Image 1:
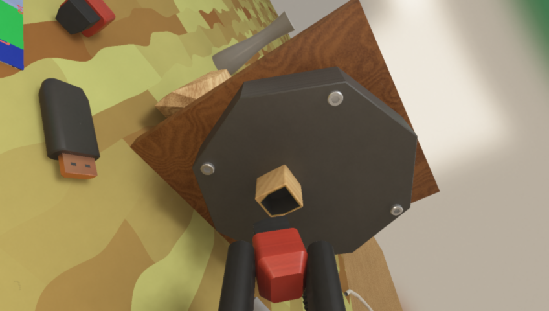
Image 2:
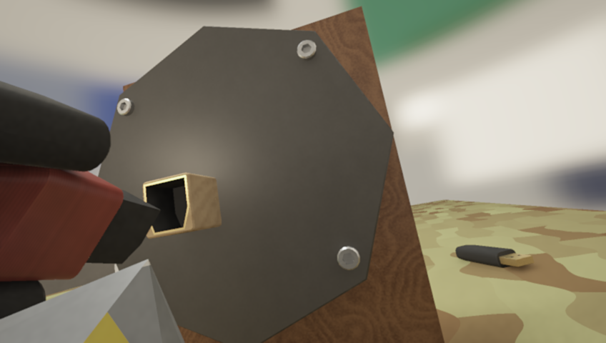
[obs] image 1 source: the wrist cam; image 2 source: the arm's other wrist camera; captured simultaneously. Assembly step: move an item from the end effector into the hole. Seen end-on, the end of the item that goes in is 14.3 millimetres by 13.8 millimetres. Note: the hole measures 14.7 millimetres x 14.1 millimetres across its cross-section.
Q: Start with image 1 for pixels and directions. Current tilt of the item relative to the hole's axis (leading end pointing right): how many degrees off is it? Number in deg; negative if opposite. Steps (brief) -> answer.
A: Leading end at [269, 229]
30 mm back along its center line: [286, 285]
If it were straight, that would be at [268, 293]
The difference has a component of 17.3 px right
At about 2.85 px/mm, that's 17.3 / 2.85 = 6.1 mm
Its tail end leans asin(6.1 / 30) = 12° that way, so its leading end points left
So: -12
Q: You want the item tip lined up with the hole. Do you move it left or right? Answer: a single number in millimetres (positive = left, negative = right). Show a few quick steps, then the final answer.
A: Leading end at [269, 229], hole at [279, 202]
Gap along the axis ≈ 14.1 mm
Pushed straight in, it lands at [270, 207]
Its miss has a component of 9.1 px left
Scale that way ≈ 2.12 px/mm
Offset = 9.1 / 2.12 = 4.3 mm
So: -4.3
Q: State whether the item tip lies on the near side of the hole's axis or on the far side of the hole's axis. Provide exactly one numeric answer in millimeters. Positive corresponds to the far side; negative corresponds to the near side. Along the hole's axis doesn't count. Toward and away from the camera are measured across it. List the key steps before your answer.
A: Image 1: leading end at [269, 229], hole at [279, 202]
Image 2: leading end at [127, 227], hole at [166, 205]
Let g be the gap along the axis, d the offset away from image 1's camera, and s the offset to the right in image 1
s ≈ -4.3 mm
In image 1 it looks 11.6 mm out along the axis: 0.67 g + 0.75 d + 0.02 s = 11.6
In image 2 it looks 8.3 mm out along the axis: 0.65 g - 0.7 d - 0.28 s = 8.3
Solving: g = 14.1 mm, d = 3.0 mm
So: 3.0
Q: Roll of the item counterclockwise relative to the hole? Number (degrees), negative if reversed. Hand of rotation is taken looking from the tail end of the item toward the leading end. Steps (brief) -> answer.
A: Across its leading end, its midline runs from [253, 232] to [285, 227]
Matched to the hole, that would run from [256, 238] to [283, 220]
So it's rolled about 32° clockwise
So: -32
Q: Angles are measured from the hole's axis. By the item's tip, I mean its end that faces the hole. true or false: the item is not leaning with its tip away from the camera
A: false
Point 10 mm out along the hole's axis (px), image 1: [279, 218]
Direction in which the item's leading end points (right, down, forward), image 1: [-0.20, -0.43, 0.88]
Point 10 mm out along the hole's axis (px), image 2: [138, 205]
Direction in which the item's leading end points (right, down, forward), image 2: [0.26, 0.35, 0.90]
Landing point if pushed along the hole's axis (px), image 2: [169, 223]
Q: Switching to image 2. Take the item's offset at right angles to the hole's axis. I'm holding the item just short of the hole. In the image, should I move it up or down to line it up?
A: up
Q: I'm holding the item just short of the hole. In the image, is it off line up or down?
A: down
